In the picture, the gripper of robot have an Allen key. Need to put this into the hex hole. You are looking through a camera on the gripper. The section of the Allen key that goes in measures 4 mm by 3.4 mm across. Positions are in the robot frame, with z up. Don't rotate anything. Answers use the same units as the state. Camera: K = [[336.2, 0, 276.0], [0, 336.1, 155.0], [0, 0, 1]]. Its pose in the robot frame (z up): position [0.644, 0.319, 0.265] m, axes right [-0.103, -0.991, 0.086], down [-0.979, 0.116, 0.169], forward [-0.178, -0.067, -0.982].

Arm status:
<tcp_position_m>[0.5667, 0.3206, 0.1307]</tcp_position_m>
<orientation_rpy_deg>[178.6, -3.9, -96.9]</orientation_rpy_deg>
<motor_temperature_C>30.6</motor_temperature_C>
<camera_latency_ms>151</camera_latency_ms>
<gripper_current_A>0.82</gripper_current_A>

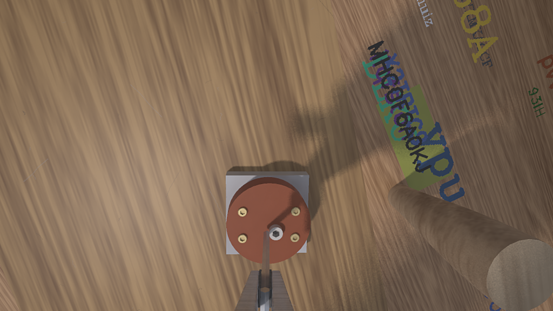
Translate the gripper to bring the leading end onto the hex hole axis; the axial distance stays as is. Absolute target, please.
[0.5653, 0.3151, 0.1307]

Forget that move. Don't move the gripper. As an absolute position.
[0.5667, 0.3206, 0.1307]

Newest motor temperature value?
30.6 C
